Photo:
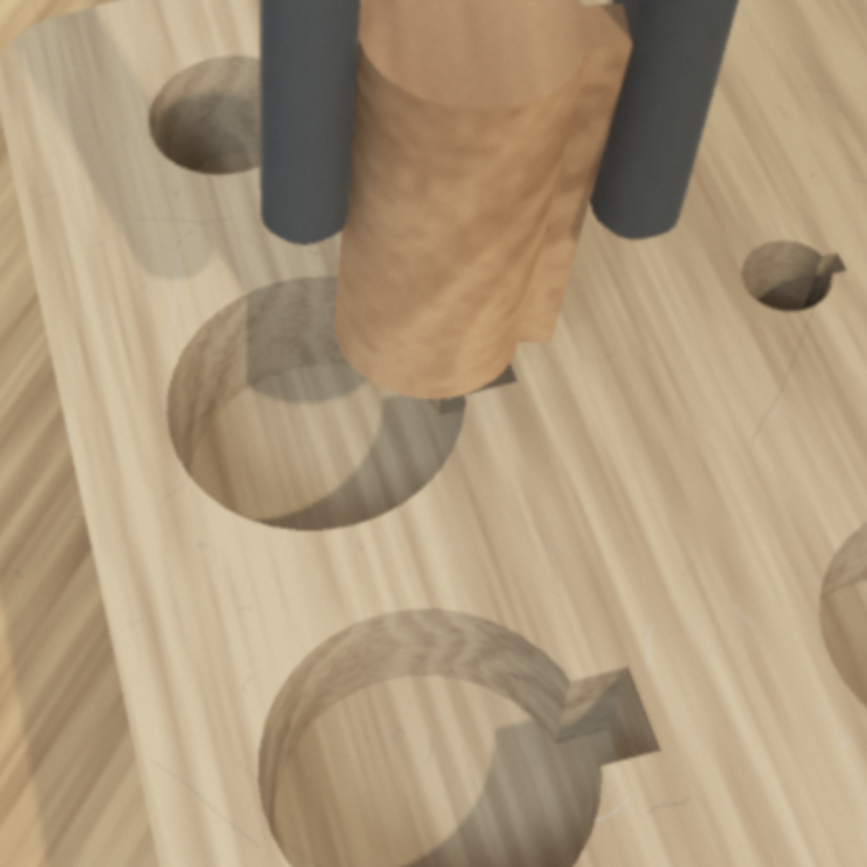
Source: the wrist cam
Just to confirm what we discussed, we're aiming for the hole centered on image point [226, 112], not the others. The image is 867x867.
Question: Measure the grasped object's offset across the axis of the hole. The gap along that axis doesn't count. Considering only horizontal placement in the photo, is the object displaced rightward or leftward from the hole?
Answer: It's displaced rightward.

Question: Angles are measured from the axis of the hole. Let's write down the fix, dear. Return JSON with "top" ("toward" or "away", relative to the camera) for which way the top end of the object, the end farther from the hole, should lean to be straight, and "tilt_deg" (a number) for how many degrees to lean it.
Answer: {"top": "toward", "tilt_deg": 4}

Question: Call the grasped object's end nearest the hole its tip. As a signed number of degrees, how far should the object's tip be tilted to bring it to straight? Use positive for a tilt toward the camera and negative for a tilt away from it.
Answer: -4°

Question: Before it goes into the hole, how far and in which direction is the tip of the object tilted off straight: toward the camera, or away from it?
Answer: 4° toward the camera

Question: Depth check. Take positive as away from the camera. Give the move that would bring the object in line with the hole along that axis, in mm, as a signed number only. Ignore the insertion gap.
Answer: +37.7

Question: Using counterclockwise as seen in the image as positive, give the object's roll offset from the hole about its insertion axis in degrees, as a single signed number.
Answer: -12

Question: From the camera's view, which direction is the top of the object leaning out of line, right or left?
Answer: Right

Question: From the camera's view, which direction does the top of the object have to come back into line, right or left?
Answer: Left
